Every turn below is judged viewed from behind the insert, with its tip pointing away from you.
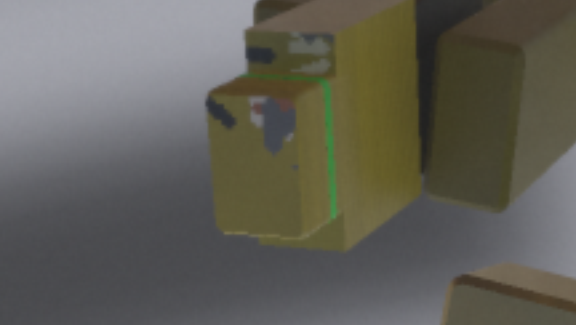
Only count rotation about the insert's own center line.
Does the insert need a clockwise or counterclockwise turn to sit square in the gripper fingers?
counterclockwise
